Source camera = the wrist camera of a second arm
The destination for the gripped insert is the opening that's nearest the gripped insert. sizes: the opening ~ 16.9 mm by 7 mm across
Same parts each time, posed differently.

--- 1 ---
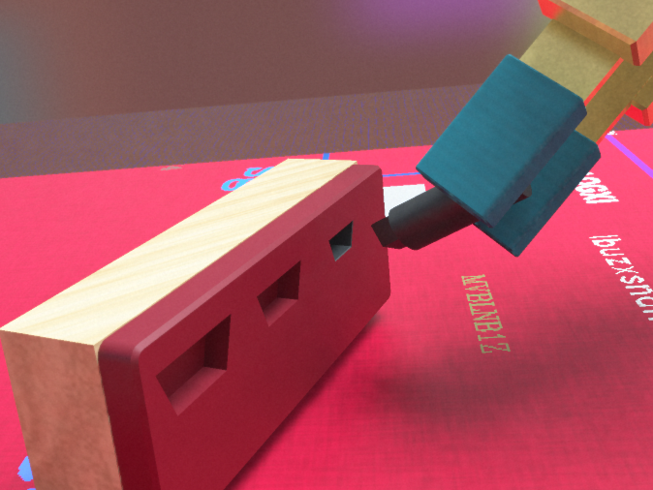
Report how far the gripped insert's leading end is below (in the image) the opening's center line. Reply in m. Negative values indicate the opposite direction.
-0.0021
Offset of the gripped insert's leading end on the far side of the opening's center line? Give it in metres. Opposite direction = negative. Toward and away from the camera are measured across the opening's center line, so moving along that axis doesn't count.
-0.0013
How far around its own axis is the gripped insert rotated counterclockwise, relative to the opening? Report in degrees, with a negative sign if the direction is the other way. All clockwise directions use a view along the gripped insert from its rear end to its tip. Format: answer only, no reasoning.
-26
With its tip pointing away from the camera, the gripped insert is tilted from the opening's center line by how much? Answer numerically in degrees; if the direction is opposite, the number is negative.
4
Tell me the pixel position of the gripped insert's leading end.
[387, 238]
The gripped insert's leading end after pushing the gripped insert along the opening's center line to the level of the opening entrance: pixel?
[341, 234]
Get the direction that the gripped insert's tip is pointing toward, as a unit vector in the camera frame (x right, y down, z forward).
[-0.79, 0.43, 0.43]
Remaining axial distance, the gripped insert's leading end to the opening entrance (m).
0.0141 m

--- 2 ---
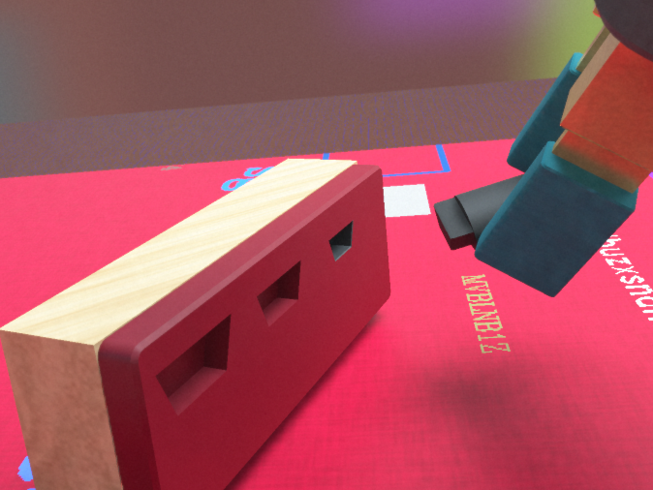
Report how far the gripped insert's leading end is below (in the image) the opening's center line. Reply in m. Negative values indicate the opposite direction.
-0.0054
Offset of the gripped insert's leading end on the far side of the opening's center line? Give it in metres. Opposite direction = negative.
-0.0020
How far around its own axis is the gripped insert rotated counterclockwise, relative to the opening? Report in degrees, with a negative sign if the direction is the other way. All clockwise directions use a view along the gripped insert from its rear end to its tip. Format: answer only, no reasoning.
21
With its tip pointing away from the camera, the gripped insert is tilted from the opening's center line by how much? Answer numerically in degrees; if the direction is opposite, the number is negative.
-25
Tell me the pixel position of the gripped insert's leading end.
[443, 229]
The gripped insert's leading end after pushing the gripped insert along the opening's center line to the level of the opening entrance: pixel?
[341, 222]
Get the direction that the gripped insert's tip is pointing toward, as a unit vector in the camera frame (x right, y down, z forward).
[-0.95, 0.30, 0.01]
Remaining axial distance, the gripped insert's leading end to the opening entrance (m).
0.0304 m

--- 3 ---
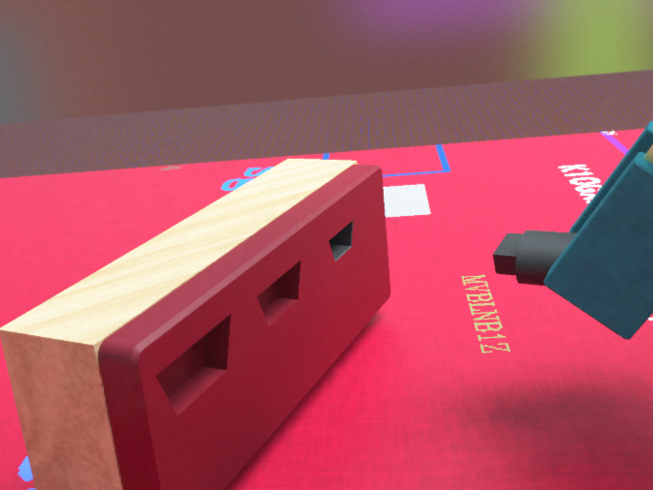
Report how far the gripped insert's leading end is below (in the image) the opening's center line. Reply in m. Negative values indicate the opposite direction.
0.0000
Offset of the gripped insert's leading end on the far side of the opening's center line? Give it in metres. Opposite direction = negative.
0.0000
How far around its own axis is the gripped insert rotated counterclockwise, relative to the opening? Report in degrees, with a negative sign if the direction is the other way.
0
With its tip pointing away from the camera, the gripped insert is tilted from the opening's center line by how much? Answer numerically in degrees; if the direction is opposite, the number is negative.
0
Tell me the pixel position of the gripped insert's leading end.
[500, 254]
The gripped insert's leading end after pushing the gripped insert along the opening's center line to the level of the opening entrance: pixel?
[342, 242]
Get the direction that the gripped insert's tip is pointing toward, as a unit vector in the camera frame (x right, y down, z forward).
[-0.89, -0.05, 0.45]
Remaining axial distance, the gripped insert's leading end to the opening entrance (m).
0.0457 m

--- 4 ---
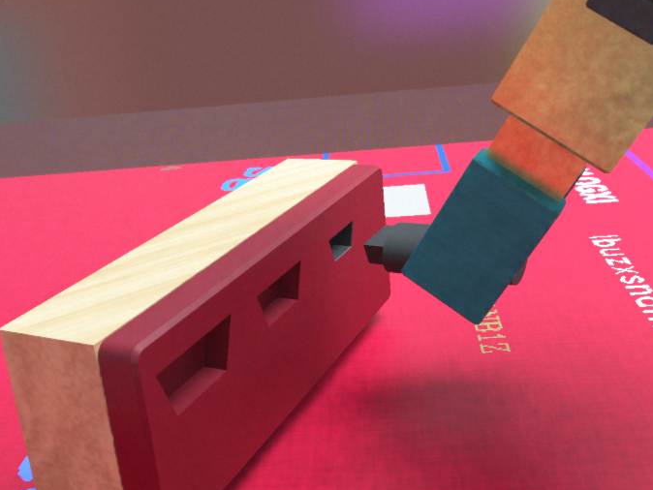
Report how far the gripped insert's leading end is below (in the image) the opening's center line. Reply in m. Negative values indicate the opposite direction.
0.0002
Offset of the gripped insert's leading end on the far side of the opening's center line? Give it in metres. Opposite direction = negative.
-0.0031
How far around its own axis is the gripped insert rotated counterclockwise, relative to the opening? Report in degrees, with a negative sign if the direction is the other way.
0
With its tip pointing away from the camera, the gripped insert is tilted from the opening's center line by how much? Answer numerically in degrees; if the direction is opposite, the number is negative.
1
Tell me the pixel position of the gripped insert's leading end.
[375, 245]
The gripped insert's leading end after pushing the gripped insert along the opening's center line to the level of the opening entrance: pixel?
[338, 242]
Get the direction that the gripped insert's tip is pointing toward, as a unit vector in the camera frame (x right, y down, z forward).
[-0.88, -0.06, 0.46]
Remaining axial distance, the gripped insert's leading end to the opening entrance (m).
0.0114 m

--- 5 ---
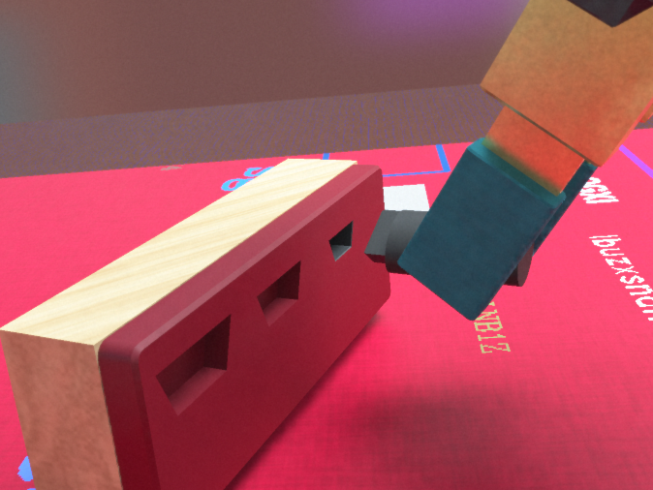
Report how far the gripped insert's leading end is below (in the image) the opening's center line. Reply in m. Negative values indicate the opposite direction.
-0.0016
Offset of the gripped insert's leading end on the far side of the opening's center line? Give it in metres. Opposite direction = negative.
-0.0107
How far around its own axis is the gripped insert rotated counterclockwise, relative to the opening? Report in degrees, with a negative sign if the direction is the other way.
27
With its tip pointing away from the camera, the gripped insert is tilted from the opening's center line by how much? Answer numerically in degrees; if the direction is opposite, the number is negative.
1
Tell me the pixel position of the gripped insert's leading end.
[375, 239]
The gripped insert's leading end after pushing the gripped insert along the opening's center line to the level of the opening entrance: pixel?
[327, 235]
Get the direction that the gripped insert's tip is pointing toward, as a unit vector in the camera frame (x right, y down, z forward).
[-0.89, -0.06, 0.46]
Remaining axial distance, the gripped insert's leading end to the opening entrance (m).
0.0145 m

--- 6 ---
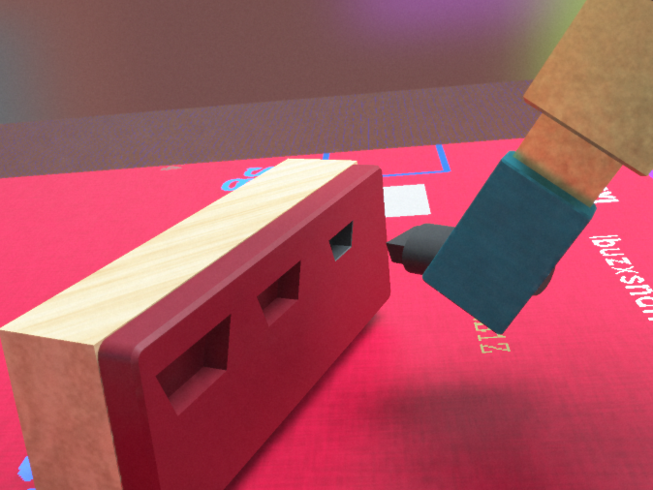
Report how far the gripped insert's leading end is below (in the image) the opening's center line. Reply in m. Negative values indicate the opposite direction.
-0.0005
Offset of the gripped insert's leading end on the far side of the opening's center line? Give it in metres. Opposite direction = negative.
-0.0030
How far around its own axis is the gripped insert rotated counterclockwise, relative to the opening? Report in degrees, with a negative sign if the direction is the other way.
-2
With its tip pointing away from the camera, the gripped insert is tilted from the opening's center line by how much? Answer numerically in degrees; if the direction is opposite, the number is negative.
10
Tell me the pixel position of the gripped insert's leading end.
[400, 244]
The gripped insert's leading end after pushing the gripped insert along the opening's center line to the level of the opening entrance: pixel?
[338, 239]
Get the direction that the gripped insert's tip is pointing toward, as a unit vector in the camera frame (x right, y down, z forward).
[-0.80, -0.11, 0.60]
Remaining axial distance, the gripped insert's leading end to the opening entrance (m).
0.0190 m
